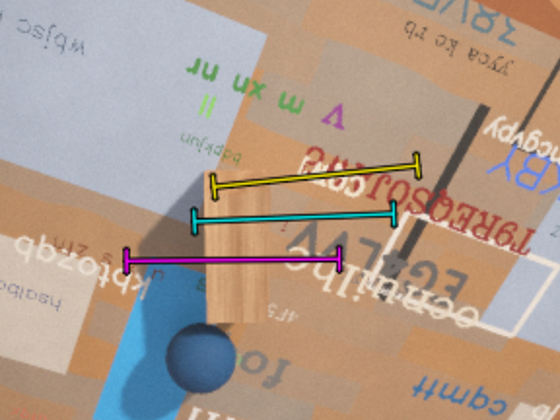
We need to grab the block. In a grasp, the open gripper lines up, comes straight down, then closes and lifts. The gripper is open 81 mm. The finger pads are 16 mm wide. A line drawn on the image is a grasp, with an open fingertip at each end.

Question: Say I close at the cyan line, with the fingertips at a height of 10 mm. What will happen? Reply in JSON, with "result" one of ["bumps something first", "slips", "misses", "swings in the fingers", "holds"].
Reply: {"result": "holds"}
